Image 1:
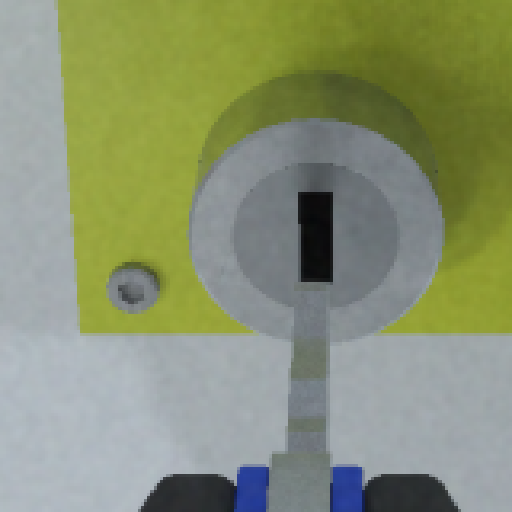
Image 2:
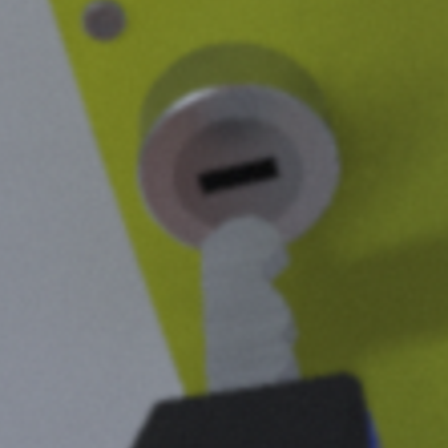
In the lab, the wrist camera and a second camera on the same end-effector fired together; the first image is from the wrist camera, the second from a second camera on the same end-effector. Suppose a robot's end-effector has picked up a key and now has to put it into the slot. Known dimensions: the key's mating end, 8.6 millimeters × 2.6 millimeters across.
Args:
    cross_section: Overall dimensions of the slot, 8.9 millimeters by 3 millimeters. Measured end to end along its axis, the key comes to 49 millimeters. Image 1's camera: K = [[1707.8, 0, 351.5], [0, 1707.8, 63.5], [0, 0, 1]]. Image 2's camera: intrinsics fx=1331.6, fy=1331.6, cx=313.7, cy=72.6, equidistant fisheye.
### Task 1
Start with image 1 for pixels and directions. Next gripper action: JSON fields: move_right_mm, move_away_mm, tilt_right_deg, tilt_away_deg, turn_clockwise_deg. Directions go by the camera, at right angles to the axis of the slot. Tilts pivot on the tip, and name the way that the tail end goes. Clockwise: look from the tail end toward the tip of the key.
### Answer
{"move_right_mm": 0.0, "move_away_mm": 0.0, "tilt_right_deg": 0, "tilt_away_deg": 0, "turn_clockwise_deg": 0}
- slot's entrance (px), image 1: (315, 237)
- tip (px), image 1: (313, 299)
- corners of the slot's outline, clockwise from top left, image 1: (297, 191), (332, 191), (332, 282), (299, 282)
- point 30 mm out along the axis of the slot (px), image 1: (307, 438)
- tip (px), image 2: (243, 227)
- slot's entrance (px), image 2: (238, 175)
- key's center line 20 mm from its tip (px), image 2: (254, 347)
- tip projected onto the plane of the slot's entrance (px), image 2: (238, 175)
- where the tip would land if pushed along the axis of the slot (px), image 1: (315, 237)
